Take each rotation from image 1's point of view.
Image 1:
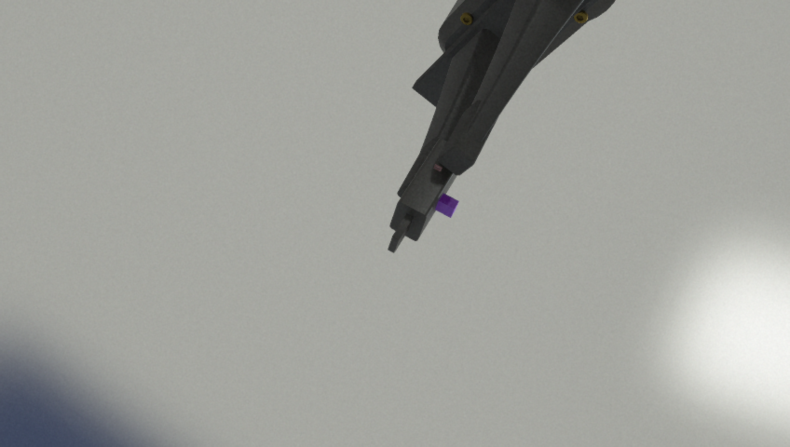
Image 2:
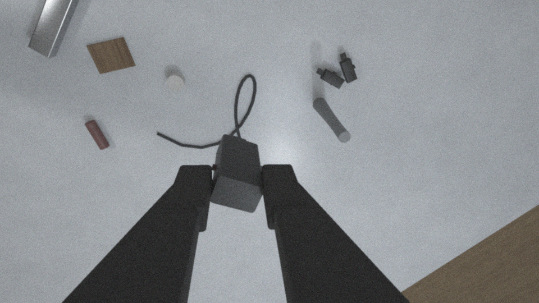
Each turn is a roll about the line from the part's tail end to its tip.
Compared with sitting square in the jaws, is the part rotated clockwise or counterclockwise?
Counterclockwise
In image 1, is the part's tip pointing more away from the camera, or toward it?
Toward
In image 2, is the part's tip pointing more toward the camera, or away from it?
Away
